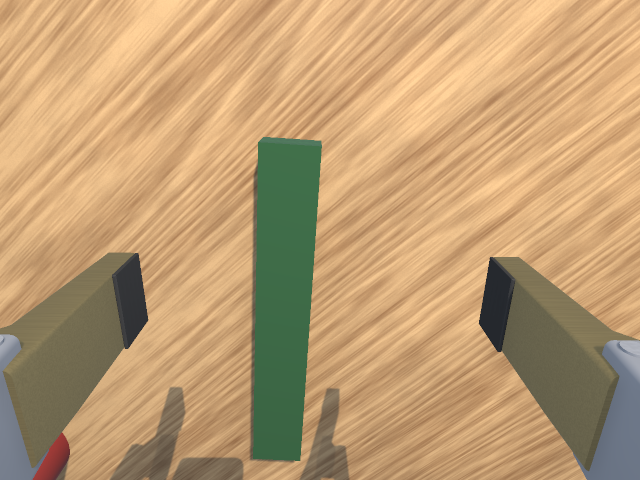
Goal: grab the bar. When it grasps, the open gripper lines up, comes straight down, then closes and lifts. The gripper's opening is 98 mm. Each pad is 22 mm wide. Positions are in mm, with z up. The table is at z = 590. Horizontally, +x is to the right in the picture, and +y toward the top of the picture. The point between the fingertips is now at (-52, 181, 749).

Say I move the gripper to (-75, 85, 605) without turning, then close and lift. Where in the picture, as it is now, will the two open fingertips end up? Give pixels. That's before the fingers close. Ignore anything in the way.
(210, 317) and (353, 319)

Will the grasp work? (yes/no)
yes
